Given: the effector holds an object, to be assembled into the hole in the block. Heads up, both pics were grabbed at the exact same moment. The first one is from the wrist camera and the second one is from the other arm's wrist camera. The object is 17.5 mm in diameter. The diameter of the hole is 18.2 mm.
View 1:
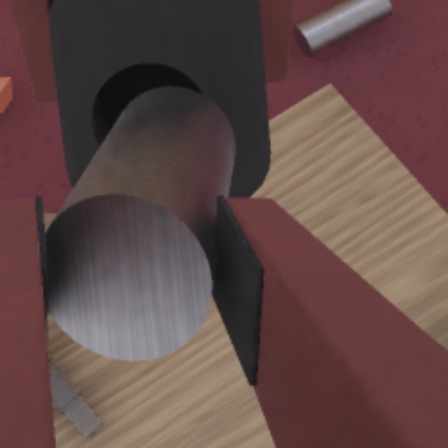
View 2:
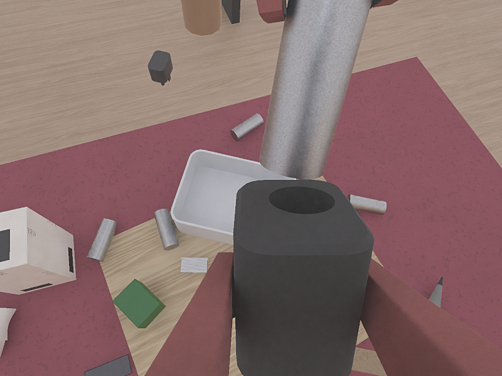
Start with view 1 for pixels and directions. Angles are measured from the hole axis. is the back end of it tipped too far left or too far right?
left

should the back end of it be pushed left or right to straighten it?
right

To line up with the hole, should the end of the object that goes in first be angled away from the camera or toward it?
toward

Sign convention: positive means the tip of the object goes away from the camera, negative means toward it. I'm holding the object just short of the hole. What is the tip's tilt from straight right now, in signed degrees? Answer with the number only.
3

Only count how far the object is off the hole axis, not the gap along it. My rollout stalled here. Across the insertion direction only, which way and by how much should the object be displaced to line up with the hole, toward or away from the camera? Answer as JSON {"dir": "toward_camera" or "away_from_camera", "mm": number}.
{"dir": "toward_camera", "mm": 1.1}
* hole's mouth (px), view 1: [149, 119]
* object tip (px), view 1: [173, 144]
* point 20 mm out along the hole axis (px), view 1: [153, 165]
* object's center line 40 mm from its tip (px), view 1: [129, 259]
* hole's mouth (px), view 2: [301, 198]
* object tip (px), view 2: [291, 165]
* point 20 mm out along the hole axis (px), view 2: [306, 126]
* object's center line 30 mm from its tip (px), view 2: [319, 43]
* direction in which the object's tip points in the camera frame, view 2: [-0.16, 0.89, 0.42]
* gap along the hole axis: 9.4 mm
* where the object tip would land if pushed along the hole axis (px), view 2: [289, 197]
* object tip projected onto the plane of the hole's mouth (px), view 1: [170, 124]
